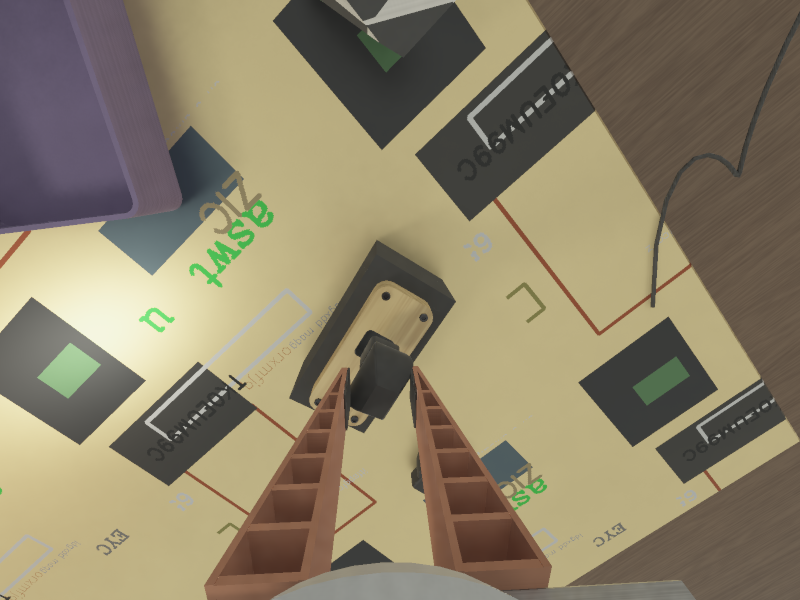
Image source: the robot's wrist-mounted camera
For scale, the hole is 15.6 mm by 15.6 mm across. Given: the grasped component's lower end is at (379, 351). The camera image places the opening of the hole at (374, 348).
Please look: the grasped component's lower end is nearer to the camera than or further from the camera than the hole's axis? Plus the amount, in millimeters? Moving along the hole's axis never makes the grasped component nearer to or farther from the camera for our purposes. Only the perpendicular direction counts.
3.9 mm nearer

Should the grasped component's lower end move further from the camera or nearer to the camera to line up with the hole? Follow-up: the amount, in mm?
3.9 mm further

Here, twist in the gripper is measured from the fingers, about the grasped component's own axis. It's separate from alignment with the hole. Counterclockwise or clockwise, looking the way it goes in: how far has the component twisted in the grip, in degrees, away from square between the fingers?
clockwise, 27 degrees

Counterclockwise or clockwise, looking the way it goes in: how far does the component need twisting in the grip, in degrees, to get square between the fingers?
counterclockwise, 27 degrees

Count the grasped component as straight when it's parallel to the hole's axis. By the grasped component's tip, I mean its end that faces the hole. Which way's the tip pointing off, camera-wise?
Toward the camera.

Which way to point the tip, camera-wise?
Away from the camera.

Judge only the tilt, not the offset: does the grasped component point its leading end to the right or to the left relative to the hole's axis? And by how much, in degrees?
1° right

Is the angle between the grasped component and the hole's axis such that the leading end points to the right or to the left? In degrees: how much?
1° right
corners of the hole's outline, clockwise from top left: (368, 329), (395, 343), (379, 366), (353, 353)
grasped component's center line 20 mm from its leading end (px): (379, 377)
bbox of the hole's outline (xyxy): [353, 329, 395, 366]
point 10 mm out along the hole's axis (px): (374, 357)
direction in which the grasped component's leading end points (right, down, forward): [-0.04, -0.42, 0.91]
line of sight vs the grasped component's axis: 33°
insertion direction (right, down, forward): [-0.06, -0.32, 0.94]
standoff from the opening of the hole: 11.7 mm
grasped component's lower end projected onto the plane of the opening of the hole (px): (379, 341)
